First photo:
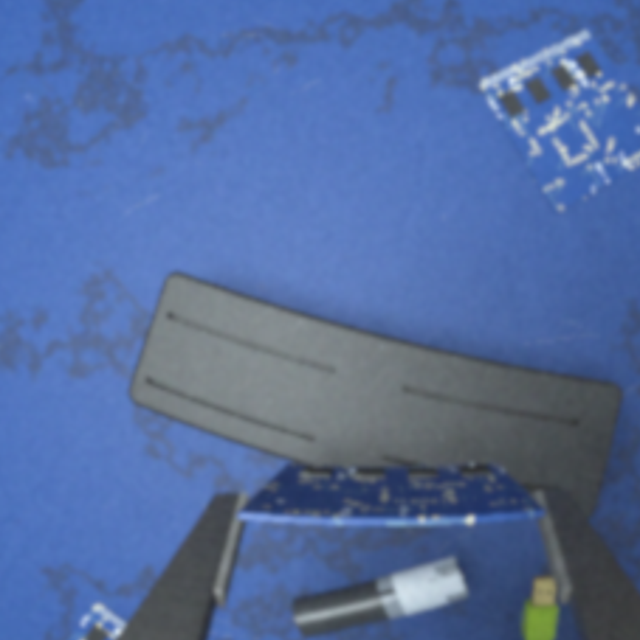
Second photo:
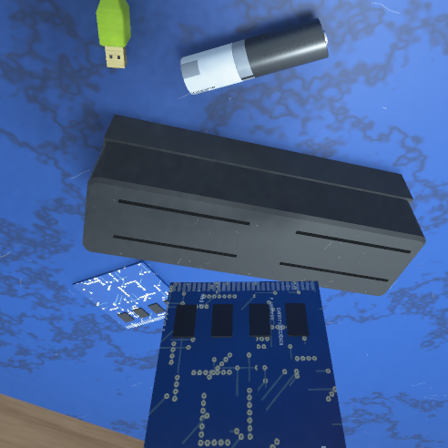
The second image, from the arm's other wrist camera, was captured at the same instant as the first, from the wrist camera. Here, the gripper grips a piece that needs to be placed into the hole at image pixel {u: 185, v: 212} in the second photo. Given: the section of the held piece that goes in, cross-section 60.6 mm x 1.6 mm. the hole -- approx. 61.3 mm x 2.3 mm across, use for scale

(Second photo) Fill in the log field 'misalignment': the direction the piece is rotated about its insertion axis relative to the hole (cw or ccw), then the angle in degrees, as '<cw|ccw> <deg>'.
ccw 15
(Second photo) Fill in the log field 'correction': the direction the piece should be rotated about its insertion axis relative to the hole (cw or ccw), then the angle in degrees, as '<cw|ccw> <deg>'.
cw 15
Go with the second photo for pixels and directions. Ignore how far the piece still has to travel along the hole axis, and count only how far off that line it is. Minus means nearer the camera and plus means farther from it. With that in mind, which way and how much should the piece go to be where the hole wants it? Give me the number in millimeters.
-6.6 mm
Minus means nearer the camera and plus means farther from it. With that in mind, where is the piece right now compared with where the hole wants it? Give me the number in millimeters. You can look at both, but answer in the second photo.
+6.6 mm
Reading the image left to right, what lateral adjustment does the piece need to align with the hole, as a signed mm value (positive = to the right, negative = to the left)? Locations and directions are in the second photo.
-27.4 mm
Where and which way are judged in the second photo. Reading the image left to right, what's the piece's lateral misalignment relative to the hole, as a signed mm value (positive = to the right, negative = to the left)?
+27.4 mm
